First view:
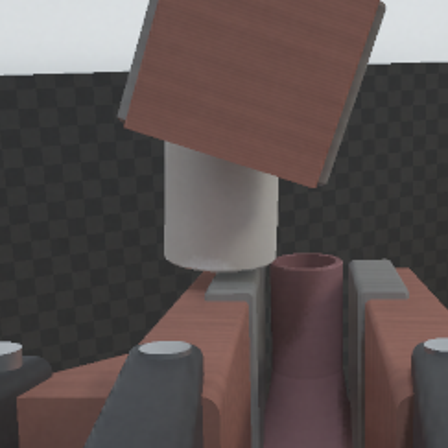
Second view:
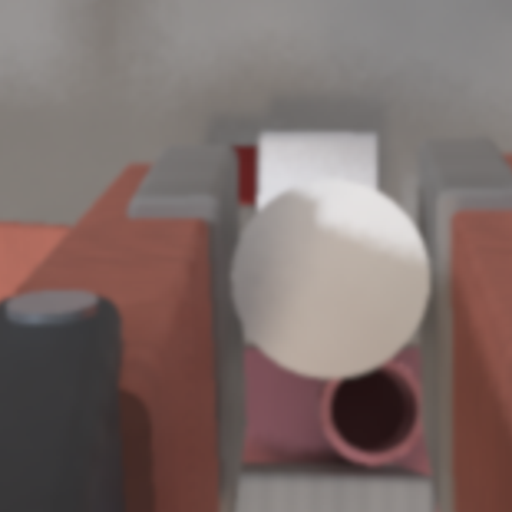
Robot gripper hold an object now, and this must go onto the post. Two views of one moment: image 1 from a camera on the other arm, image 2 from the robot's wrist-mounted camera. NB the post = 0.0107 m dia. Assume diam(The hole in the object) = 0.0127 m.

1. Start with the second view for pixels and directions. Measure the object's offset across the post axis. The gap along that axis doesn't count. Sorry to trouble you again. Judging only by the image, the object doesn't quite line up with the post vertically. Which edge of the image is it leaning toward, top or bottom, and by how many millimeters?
Top, 12.3 mm
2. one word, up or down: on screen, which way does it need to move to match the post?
down
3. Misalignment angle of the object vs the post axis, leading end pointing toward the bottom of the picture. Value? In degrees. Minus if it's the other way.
-3
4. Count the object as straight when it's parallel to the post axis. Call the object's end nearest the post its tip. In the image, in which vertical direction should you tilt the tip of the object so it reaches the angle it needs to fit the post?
Down
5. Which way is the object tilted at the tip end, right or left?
Right
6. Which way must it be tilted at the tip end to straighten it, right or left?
left
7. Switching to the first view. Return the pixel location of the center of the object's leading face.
(220, 257)
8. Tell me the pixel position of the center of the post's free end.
(306, 261)
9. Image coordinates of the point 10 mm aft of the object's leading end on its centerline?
(221, 187)
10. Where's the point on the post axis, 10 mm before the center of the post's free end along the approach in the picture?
(305, 193)
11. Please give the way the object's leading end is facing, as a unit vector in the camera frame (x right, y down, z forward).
[-0.04, 0.97, 0.26]
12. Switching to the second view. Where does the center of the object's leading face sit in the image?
(330, 284)
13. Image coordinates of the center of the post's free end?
(373, 409)
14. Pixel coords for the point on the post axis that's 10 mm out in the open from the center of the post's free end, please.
(380, 410)
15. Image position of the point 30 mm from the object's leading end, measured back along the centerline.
(330, 278)
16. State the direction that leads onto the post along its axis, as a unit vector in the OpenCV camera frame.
[-0.01, 0.13, 0.99]
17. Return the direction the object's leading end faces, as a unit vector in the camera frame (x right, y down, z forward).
[0.02, 0.08, 1.00]
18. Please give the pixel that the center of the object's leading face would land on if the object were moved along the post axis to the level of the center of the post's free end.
(329, 285)
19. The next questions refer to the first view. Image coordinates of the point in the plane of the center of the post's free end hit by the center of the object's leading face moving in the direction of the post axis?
(220, 269)
